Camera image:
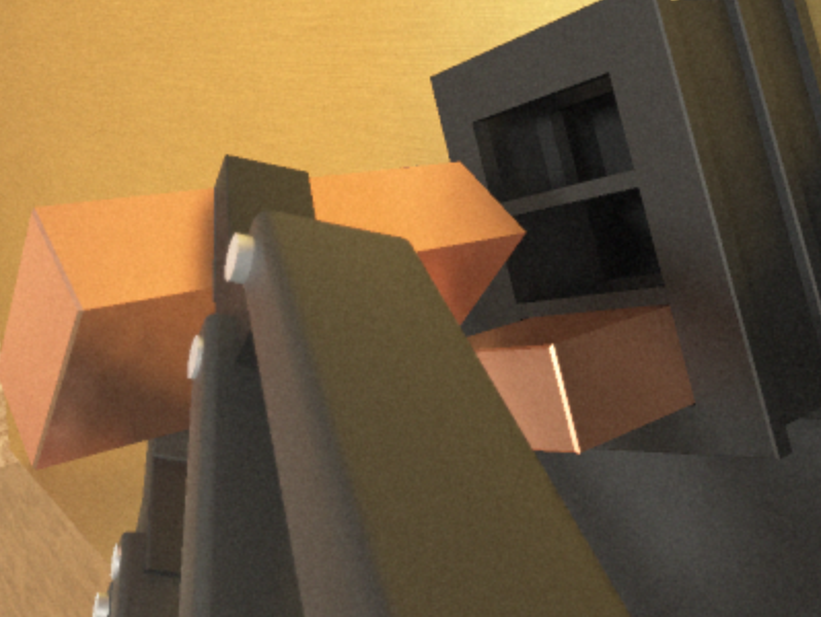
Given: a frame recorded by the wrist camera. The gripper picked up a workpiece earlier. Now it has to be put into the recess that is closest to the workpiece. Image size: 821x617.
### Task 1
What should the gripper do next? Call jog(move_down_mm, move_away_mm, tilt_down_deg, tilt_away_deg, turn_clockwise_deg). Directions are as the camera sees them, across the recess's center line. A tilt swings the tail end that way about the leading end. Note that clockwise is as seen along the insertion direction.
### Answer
jog(2.7, -0.3, 2, 1, 36)
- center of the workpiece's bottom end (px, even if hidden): (448, 265)
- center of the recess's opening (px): (572, 250)
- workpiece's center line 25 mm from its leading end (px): (335, 286)
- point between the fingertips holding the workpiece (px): (224, 275)
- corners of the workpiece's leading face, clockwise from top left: (462, 165), (524, 232), (435, 358), (385, 292)
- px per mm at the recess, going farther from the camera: 4.4
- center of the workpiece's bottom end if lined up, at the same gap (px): (453, 280)
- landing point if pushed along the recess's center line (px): (567, 236)
